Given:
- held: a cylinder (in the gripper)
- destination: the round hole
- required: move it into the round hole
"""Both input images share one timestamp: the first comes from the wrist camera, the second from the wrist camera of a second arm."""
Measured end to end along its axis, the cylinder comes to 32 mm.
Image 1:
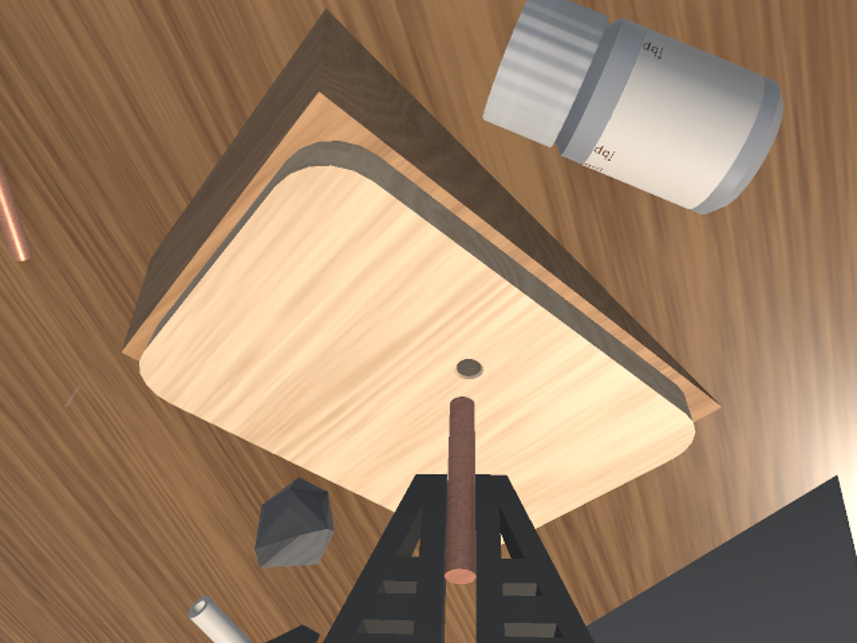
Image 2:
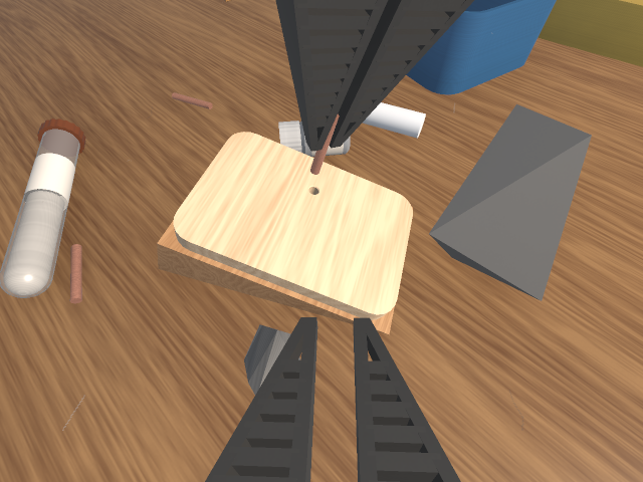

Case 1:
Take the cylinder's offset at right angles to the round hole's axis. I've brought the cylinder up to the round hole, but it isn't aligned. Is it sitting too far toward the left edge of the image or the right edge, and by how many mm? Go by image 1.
The left edge, 1.1 mm

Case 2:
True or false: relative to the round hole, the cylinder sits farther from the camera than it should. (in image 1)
False

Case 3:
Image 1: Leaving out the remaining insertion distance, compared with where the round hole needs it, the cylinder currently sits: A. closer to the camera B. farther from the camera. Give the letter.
A

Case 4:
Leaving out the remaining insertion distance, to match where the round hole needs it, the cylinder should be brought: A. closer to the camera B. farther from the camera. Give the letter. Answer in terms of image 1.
B
